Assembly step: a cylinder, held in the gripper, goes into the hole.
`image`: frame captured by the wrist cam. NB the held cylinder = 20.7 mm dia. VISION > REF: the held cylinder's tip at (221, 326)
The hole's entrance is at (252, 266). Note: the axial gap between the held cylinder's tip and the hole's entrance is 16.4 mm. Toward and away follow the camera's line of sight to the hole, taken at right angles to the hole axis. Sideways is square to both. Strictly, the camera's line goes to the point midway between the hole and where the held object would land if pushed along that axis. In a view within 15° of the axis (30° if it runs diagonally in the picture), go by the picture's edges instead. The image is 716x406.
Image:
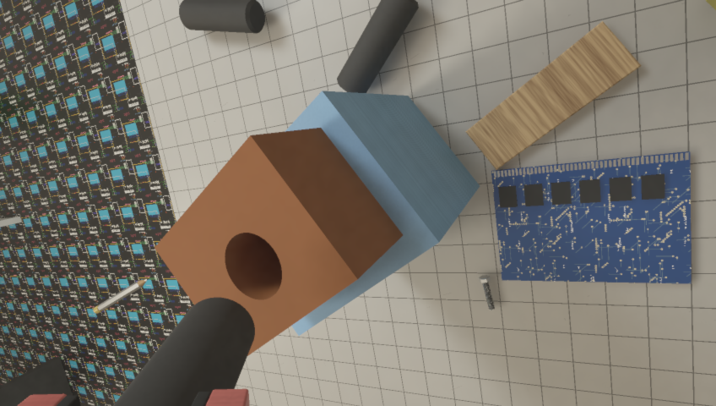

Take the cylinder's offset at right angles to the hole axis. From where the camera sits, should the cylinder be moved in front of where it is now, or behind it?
in front
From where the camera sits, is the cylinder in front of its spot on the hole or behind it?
behind
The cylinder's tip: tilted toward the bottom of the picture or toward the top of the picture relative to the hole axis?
Up
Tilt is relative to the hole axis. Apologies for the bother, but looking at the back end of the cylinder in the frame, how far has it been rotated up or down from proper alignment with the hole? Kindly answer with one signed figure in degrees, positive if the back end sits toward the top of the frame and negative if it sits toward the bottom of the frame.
-13.6°
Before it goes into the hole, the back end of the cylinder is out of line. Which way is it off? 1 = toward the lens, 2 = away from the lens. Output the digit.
1
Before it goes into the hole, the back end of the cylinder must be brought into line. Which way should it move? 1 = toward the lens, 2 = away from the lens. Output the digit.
2
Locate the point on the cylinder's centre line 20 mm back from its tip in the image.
(196, 369)
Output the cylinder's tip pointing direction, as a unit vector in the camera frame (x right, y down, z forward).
[-0.04, -0.21, 0.98]
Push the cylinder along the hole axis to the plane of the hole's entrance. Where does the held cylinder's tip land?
(256, 301)
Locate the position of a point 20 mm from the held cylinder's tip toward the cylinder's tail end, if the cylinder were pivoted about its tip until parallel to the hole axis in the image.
(163, 367)
